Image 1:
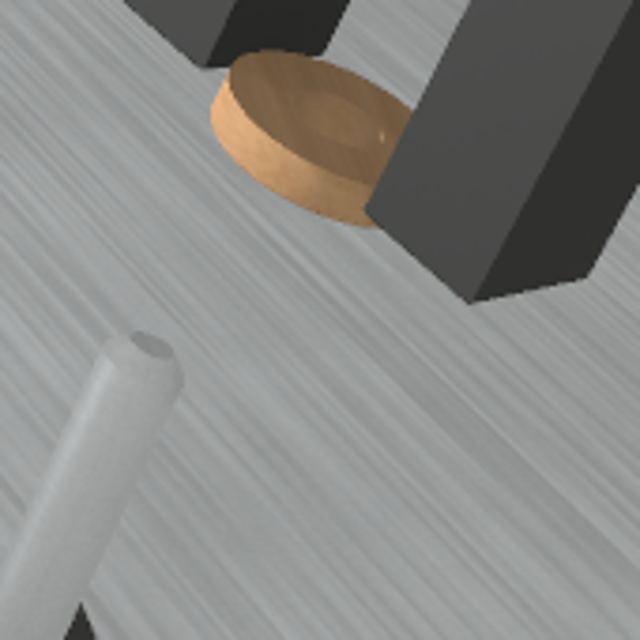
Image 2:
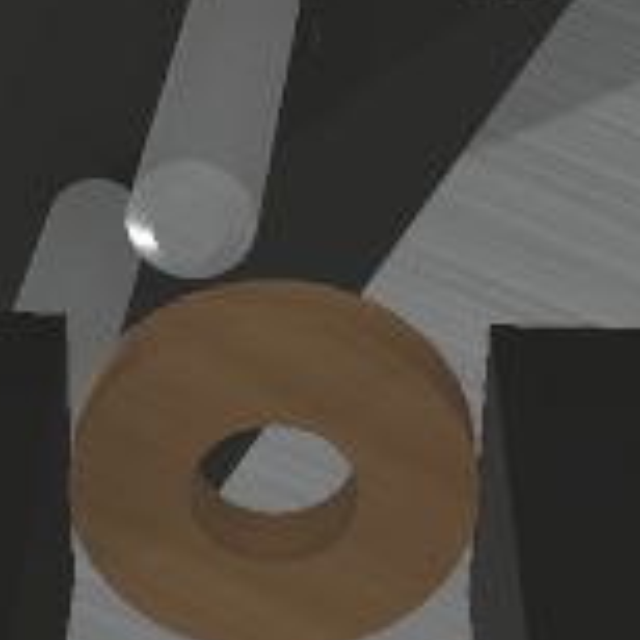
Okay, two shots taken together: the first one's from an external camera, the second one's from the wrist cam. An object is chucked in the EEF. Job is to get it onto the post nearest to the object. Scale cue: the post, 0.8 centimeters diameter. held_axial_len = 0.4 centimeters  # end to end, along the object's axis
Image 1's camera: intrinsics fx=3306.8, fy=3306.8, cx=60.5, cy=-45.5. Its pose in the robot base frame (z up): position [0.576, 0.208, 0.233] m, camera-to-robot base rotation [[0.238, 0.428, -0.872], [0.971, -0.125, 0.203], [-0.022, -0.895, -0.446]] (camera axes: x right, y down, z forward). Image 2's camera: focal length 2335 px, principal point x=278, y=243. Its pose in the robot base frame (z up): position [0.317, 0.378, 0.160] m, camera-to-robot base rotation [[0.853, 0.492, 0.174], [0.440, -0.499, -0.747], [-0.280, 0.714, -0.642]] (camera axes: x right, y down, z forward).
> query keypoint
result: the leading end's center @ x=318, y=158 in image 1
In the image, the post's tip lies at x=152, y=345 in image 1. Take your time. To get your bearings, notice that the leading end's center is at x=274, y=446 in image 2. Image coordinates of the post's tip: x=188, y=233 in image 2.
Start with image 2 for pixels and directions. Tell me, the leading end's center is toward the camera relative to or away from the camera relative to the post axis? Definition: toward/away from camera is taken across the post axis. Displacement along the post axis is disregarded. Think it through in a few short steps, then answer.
Image 2: leading end at x=274, y=446, post at x=188, y=233
Image 1: leading end at x=318, y=158, post at x=152, y=345
Let g be the gap along the axis, d the offset away from image 2's camera, and s the offset to the right in image 2
s ≈ 7.0 mm
In image 2 it looks 9.4 mm out along the axis: 0.46 g + 0.89 d - 0.05 s = 9.4
In image 1 it looks 20.4 mm out along the axis: 0.91 g - 0.31 d - 0.27 s = 20.4
Solving: g = 24.0 mm, d = -1.4 mm
=> Toward

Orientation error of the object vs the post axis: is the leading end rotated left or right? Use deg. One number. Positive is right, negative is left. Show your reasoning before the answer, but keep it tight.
Leading end at x=274, y=446
10 mm back along its center line: x=271, y=570
If it were straight, that would be at x=258, y=557
The difference has a component of 15.6 px right
At about 21.22 px/mm, that's 15.6 / 21.22 = 0.7 mm
Its back end leans asin(0.7 / 10) = 4° that way, so its leading end points left
=> -4

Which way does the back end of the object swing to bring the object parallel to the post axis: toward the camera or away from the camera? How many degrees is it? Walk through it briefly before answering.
If it were straight, the object would be seen about 32° from end-on
It's seen about 36° from end-on
Its back end leans 36 - 32 = 4° away from the camera, so its leading end points toward the camera
=> 4° toward
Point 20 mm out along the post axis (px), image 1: x=241, y=154
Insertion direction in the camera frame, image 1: [-0.38, 0.87, 0.32]
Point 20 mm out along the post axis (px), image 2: x=146, y=401
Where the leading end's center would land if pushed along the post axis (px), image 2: x=305, y=236
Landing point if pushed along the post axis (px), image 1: x=207, y=390

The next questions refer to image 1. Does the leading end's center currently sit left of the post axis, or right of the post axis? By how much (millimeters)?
6.1 mm right

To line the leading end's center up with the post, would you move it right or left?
Left

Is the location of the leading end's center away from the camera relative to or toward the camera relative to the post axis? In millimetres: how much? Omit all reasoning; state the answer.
3.6 mm toward

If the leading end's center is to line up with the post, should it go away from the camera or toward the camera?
Away
